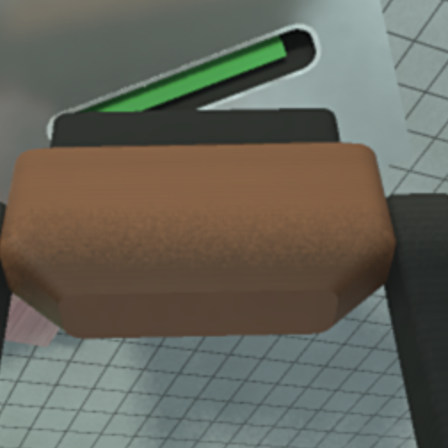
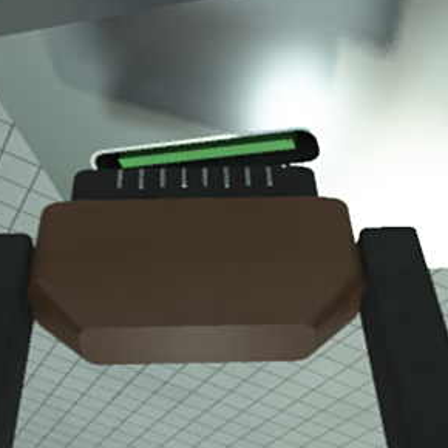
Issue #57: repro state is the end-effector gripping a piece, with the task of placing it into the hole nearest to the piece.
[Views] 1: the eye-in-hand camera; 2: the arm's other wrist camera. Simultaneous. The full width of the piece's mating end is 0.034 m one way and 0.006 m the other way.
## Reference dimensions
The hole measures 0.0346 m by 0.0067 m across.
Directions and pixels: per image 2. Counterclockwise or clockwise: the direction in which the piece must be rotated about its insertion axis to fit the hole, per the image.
counterclockwise
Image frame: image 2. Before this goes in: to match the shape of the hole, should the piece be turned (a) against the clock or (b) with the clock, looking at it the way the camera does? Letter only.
a
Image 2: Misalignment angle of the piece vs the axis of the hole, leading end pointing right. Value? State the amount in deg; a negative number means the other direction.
-9
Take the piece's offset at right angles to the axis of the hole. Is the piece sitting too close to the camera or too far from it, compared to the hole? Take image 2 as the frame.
Too close
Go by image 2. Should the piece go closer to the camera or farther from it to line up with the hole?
Farther
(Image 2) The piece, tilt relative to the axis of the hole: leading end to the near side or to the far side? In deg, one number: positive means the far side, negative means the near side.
4
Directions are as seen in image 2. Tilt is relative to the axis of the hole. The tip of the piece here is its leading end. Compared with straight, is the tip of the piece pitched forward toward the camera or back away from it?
The tip is pitched back away from the camera.
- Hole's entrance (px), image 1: x=184, y=92
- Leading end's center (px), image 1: x=195, y=126
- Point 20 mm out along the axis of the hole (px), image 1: x=216, y=205
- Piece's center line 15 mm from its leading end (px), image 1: x=197, y=221
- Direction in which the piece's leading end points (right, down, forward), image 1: [-0.02, -0.69, 0.72]
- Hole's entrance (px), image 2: x=203, y=157
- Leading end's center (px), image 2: x=194, y=181
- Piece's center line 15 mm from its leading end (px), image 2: x=196, y=264
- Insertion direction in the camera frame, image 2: [0.15, -0.72, 0.68]
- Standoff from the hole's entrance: 5.7 mm
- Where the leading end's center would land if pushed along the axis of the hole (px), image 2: x=200, y=153
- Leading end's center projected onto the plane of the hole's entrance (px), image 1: x=186, y=97
